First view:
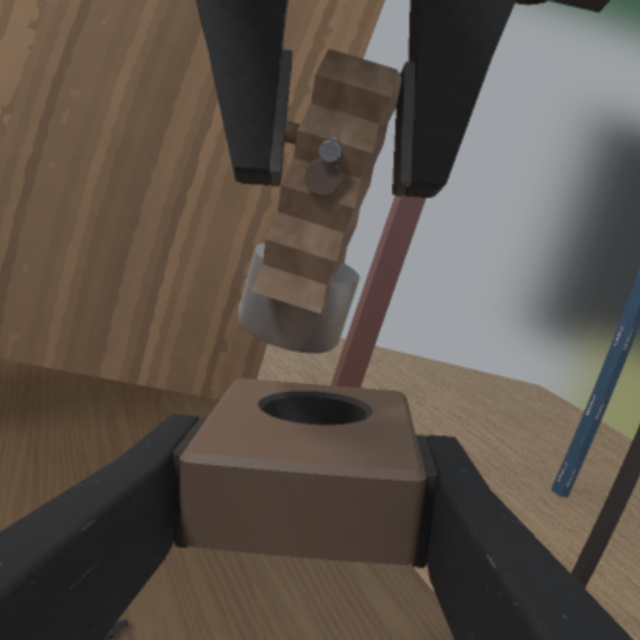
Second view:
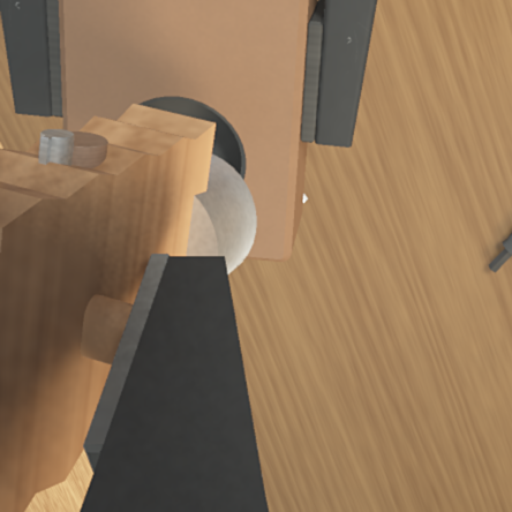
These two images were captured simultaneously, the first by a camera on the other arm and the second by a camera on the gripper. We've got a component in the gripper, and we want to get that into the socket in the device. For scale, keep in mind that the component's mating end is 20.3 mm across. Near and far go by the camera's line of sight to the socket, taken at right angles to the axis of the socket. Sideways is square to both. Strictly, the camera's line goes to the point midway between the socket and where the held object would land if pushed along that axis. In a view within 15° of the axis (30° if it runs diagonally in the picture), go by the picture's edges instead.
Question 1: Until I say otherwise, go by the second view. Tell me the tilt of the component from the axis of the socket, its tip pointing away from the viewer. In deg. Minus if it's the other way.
3
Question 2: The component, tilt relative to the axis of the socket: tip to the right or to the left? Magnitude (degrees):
Right, 16 degrees
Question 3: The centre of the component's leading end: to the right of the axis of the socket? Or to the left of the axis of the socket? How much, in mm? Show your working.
Tip at (195, 213), socket at (178, 160)
Gap along the axis ≈ 14.3 mm
Pushed straight in, it lands at (216, 172)
Its miss has a component of 39.8 px to the right
Scale that way ≈ 6.17 px/mm
Offset = 39.8 / 6.17 = 6.5 mm
So: Right, 6.5 mm
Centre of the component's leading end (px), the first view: (287, 330)
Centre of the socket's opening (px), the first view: (315, 406)
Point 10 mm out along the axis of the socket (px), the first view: (318, 356)
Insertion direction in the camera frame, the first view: [-0.09, 0.97, 0.24]
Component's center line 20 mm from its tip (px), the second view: (123, 259)
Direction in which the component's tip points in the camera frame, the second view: [0.21, -0.16, 0.97]
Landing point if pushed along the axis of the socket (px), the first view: (283, 401)
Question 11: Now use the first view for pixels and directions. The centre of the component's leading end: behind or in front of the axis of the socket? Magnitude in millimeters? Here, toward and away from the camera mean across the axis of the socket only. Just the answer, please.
Behind, 2.0 mm
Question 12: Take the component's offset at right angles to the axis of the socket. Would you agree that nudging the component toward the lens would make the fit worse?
No
